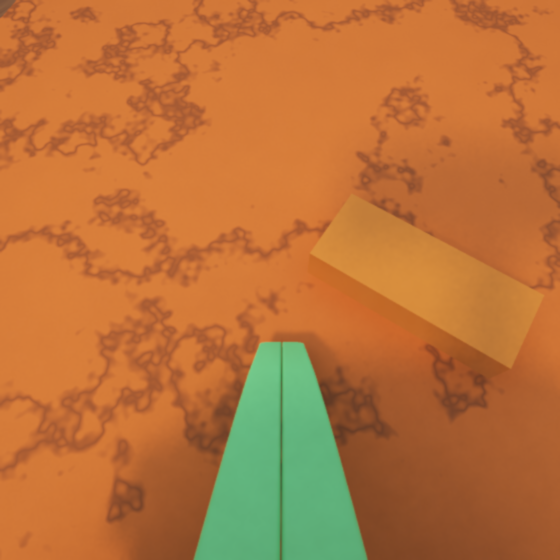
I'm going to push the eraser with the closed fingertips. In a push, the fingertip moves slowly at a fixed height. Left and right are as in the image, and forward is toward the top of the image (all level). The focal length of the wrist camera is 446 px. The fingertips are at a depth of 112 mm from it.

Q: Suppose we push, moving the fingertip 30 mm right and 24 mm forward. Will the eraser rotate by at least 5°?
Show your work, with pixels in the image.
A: The push goes from (281, 348) to (390, 264).
In the image, it goes mostly right.
The center of mass is at (417, 282).
The push's line passes above the center of mass.
Pushing right, above the center of mass, turns it clockwise.
Answer: Yes
